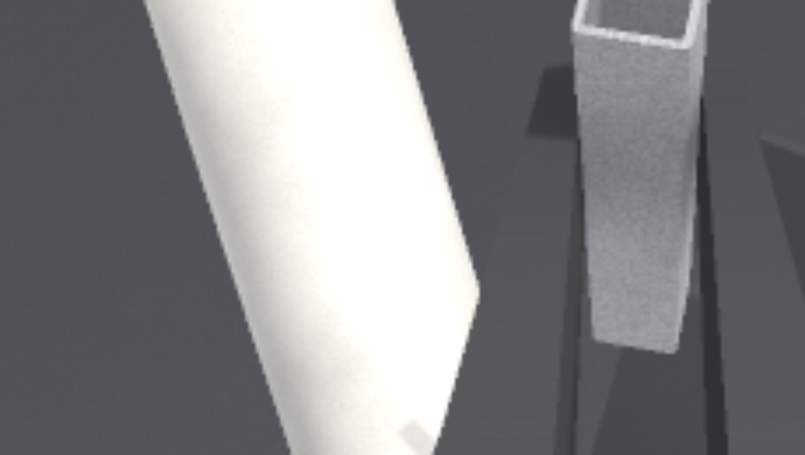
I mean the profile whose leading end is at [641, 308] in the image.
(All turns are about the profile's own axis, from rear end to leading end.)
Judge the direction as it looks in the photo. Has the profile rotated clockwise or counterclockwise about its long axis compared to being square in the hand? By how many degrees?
Clockwise, 11 degrees
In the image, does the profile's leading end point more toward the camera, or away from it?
Away
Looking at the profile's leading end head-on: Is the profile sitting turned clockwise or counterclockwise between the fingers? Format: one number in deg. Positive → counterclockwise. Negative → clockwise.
+11
